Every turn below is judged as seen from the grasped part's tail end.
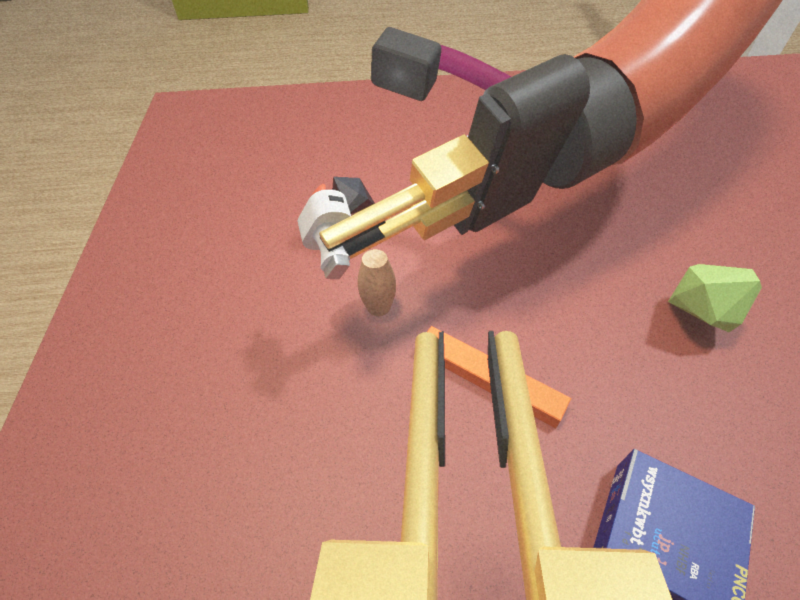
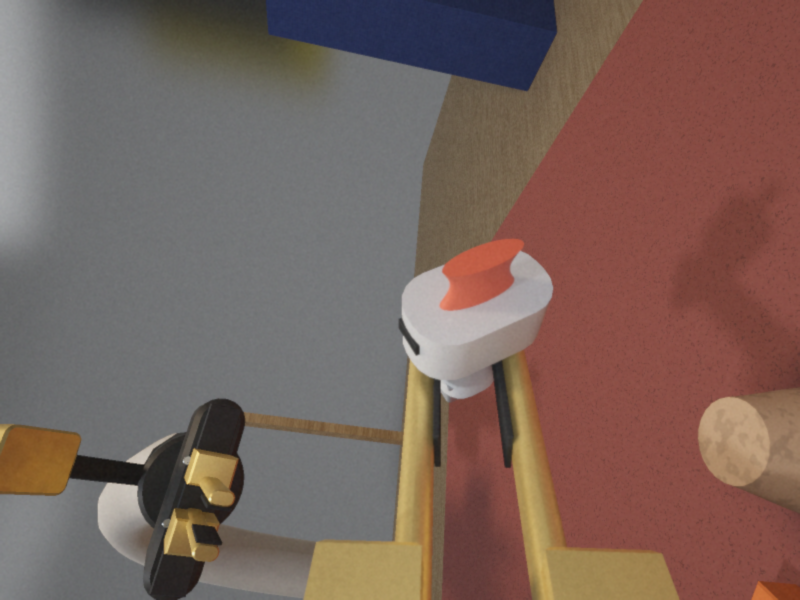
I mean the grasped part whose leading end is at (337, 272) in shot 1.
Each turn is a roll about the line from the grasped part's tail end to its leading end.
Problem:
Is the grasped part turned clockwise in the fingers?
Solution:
no
